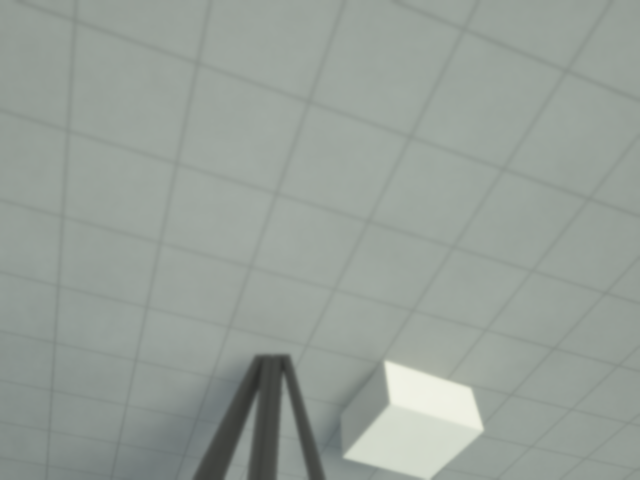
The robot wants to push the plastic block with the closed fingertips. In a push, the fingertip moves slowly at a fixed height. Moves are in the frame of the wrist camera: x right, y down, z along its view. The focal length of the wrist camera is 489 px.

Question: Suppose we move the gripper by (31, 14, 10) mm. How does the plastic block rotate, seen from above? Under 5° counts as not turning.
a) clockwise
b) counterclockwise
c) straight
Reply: a

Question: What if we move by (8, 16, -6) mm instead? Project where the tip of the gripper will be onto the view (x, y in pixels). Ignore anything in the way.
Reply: (311, 462)

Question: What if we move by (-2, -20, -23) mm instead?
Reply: (247, 261)
